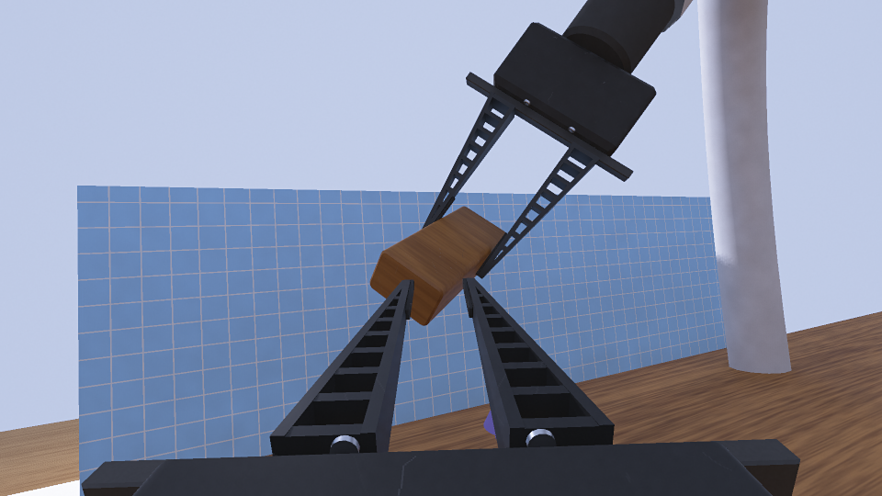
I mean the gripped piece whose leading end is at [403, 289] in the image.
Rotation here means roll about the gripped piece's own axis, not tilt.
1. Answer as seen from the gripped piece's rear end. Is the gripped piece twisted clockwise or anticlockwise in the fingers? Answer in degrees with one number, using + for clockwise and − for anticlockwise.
3
